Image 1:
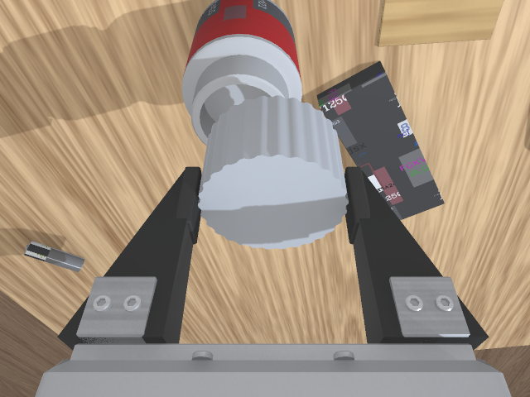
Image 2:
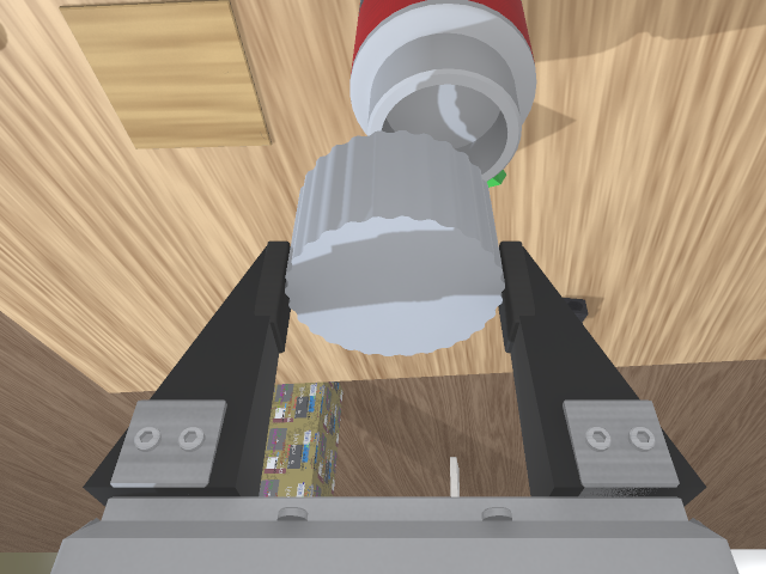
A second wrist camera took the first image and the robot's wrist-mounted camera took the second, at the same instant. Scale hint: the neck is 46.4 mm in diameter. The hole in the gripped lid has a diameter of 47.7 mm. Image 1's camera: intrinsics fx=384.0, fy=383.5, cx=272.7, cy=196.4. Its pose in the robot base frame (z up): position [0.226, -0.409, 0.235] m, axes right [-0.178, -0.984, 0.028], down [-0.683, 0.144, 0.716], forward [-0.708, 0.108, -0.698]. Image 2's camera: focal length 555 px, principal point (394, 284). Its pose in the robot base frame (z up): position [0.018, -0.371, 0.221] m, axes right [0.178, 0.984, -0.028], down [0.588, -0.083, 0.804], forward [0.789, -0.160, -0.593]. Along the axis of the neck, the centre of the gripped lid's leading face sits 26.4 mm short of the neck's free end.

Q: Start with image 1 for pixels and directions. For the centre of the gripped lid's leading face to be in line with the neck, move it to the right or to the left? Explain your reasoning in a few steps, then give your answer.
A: Leading end at (273, 150), neck at (241, 121)
Gap along the axis ≈ 26.4 mm
Pushed straight on, it lands at (271, 113)
Its miss has a component of 30.2 px to the right
Scale that way ≈ 2.18 px/mm
Offset = 30.2 / 2.18 = 13.9 mm
So: left

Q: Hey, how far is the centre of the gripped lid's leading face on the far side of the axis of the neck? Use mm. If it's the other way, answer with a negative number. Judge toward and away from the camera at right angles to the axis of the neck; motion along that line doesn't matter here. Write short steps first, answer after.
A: Image 1: leading end at (273, 150), neck at (241, 121)
Image 2: leading end at (394, 211), neck at (443, 140)
Let g be the gap along the axis, d the offset away from image 1's camera, and s the offset to the right in image 1
s ≈ 13.9 mm
In image 1 it looks 10.7 mm out along the axis: 0.57 g + 0.82 d - 0.06 s = 10.7
In image 2 it looks 18.5 mm out along the axis: 0.63 g - 0.77 d - 0.1 s = 18.5
Solving: g = 26.4 mm, d = -4.3 mm
So: -4.3

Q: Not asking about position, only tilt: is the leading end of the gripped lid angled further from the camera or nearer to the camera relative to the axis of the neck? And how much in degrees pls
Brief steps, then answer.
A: Leading end at (273, 150)
30 mm back along its center line: (273, 207)
If it were straight, that would be at (275, 204)
The difference has a component of 4.0 px further from the camera
At about 1.92 px/mm, that's 4.0 / 1.92 = 2.1 mm
Its back end leans asin(2.1 / 30) = 4° that way, so its leading end points nearer to the camera
So: nearer, 4 deg

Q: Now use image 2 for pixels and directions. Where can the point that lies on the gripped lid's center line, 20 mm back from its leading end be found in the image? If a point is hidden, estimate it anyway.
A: (394, 264)

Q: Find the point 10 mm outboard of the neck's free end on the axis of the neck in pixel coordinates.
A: (444, 162)

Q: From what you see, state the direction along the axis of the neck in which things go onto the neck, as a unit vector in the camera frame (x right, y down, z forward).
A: [0.03, -0.80, 0.59]

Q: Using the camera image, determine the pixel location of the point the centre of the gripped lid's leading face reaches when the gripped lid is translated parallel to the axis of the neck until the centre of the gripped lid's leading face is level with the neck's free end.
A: (397, 149)

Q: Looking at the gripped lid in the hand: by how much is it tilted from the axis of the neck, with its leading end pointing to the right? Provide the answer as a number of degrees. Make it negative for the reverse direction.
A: -2
